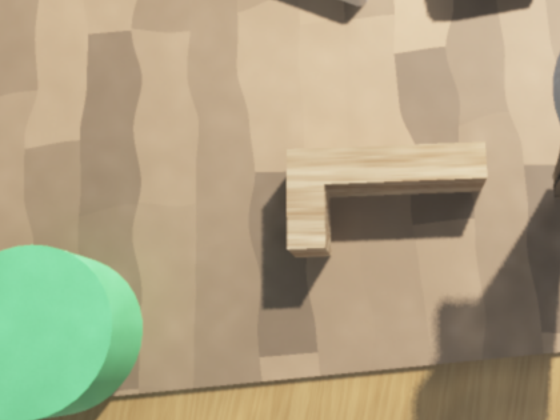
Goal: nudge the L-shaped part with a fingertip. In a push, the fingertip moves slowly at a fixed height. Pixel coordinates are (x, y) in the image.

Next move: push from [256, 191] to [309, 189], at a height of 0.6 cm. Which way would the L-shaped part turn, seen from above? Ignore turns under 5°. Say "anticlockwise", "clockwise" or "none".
none
